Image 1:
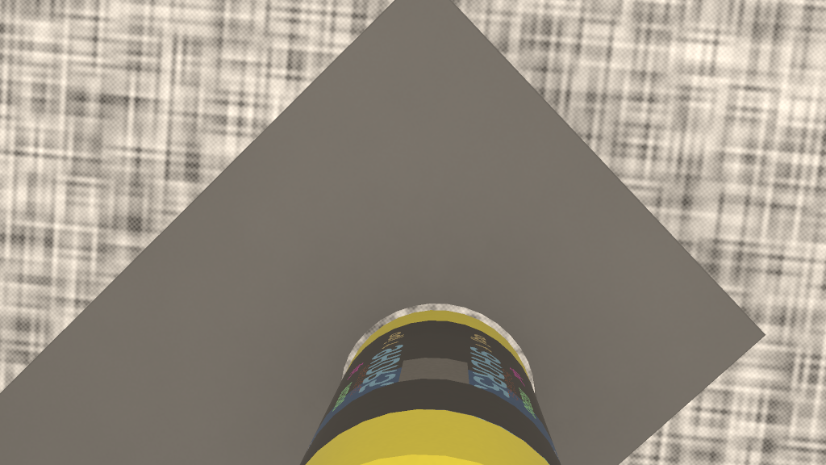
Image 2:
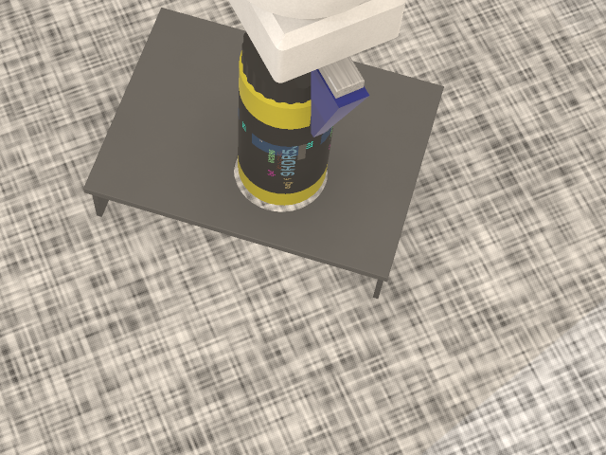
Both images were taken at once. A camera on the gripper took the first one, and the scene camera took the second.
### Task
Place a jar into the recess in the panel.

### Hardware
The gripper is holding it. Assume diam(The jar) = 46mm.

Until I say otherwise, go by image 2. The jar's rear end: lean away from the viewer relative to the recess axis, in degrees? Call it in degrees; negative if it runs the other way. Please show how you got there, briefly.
Leading end at [282, 167]
50 mm back along its center line: [286, 117]
If it were straight, that would be at [285, 117]
The difference has a component of 0.1 px away from the viewer
At about 1.79 px/mm, that's 0.1 / 1.79 = 0.1 mm
Its rear end leans asin(0.1 / 50) = 0° that way
Answer: 0
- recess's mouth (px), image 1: [436, 401]
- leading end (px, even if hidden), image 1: [436, 401]
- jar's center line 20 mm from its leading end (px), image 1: [435, 429]
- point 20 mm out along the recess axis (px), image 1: [435, 429]
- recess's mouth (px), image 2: [281, 169]
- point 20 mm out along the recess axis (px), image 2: [282, 150]
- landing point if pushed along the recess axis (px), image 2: [282, 169]
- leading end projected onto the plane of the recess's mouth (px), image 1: [436, 399]
